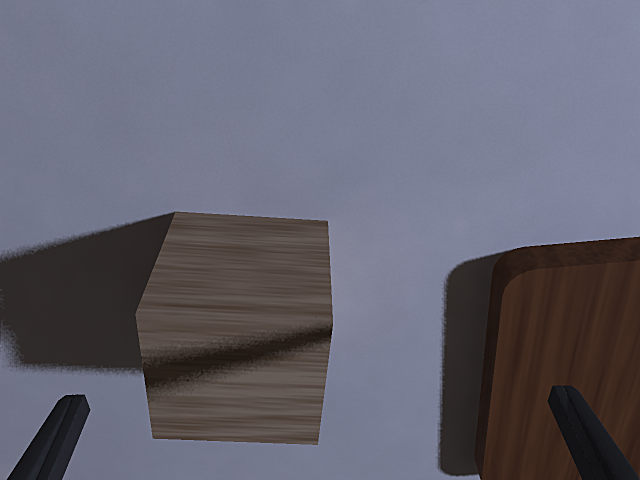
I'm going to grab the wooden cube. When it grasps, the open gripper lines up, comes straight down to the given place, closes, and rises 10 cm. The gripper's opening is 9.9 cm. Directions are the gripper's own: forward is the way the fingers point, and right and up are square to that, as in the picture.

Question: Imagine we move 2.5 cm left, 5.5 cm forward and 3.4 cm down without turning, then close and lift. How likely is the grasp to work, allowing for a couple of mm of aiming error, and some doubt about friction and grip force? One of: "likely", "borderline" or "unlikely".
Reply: likely

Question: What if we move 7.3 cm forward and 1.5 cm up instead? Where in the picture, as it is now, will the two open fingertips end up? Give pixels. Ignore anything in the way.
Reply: [155, 181] and [475, 176]

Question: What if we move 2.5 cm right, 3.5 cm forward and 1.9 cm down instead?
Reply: [234, 346] and [577, 339]

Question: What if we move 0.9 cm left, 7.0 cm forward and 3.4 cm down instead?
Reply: [153, 307] and [432, 302]

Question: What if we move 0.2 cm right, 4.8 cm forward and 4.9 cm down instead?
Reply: [176, 383] and [470, 378]

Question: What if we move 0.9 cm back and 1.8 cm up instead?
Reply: [48, 371] and [587, 361]

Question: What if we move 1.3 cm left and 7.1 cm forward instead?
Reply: [120, 225] and [428, 219]
